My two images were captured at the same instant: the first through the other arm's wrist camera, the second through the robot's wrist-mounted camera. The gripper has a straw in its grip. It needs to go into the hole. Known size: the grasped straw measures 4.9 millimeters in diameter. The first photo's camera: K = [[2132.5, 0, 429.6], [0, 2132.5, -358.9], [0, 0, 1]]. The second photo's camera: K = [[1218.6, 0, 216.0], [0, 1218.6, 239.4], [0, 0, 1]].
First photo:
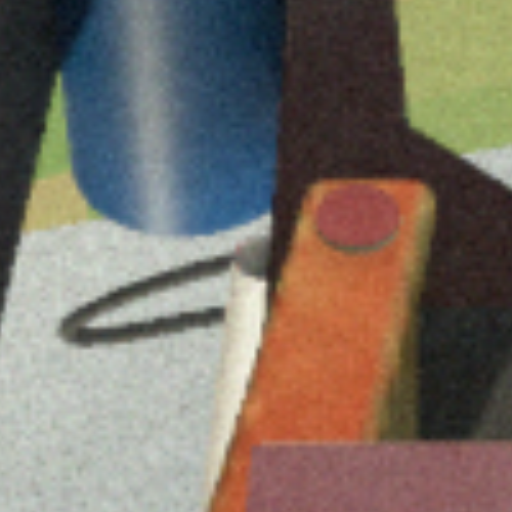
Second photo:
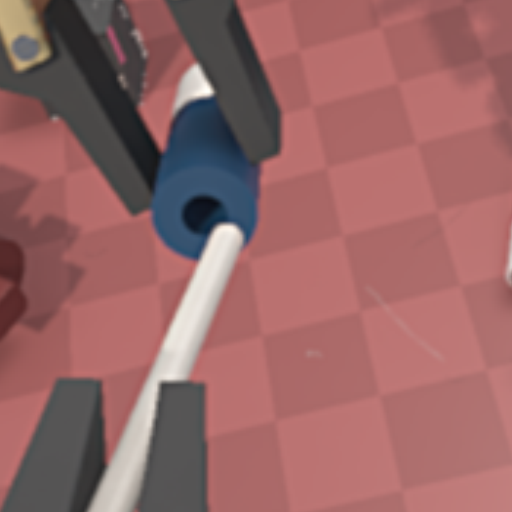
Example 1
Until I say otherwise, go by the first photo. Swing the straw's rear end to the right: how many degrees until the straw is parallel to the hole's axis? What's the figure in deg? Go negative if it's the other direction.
8.7
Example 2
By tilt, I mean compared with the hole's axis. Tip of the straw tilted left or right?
Right
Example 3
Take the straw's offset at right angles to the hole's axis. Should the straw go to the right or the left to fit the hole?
It should go to the left.
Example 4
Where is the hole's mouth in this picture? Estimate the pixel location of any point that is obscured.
(192, 149)
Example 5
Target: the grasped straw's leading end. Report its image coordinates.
(264, 258)
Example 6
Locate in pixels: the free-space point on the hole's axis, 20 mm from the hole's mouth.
(207, 340)
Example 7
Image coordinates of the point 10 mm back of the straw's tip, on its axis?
(250, 355)
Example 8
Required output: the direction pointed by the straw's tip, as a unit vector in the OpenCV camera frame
[0.14, -0.89, -0.43]
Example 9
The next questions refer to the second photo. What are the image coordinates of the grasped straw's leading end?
(227, 238)
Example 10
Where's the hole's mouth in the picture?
(204, 215)
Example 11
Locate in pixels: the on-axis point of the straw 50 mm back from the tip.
(143, 437)
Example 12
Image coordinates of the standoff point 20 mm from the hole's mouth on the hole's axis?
(195, 277)
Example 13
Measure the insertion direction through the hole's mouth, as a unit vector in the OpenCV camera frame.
[0.06, -0.49, 0.87]
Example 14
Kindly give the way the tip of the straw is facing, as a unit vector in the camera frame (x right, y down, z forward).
[0.21, -0.48, 0.85]
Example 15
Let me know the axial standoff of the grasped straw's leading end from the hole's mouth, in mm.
11.3 mm
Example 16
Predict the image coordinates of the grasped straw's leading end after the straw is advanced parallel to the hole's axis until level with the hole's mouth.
(231, 205)
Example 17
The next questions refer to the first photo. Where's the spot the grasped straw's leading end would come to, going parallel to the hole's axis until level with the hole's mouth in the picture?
(258, 147)
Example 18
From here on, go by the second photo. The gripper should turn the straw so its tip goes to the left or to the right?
So the tip goes to the left.
